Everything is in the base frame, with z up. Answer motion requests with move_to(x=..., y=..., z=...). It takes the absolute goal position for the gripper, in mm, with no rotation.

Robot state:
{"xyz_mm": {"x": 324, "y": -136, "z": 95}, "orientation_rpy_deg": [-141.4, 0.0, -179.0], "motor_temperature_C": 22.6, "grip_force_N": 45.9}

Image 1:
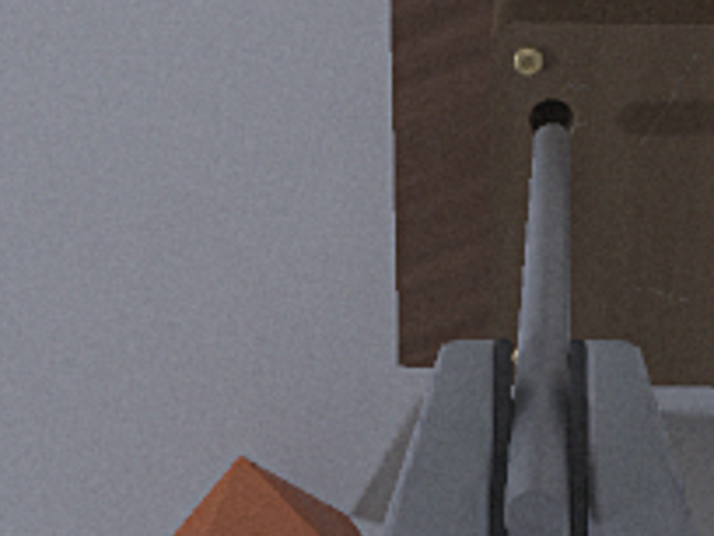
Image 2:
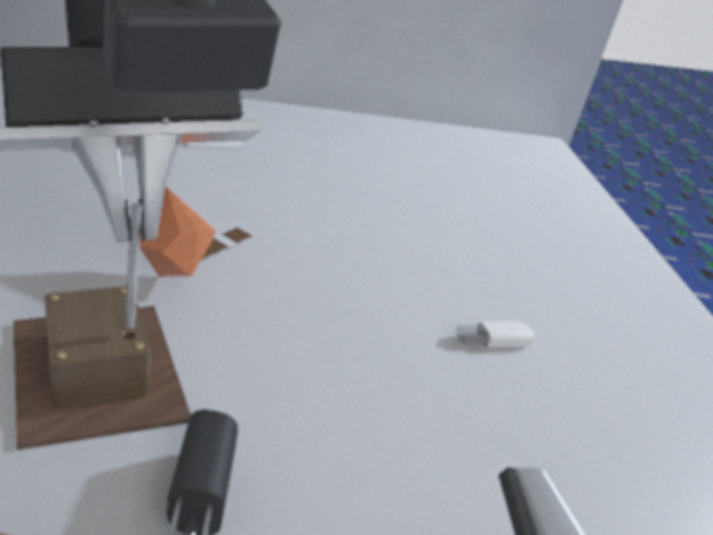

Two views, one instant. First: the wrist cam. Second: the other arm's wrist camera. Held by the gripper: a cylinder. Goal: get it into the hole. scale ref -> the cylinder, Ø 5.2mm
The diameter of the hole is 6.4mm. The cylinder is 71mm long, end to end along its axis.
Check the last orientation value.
[-141.4, 0.0, -179.0]

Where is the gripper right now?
{"x": 324, "y": -136, "z": 95}
